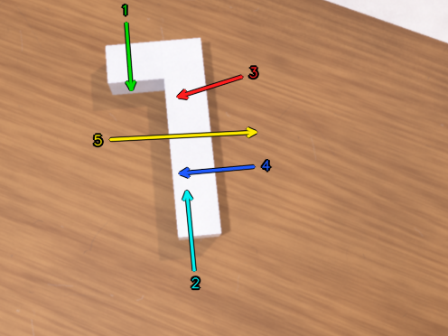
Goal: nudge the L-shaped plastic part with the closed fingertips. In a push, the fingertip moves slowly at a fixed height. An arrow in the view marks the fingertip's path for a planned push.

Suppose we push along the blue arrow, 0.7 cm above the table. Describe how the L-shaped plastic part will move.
It slides, and turns clockwise by about 25° (seen from above).
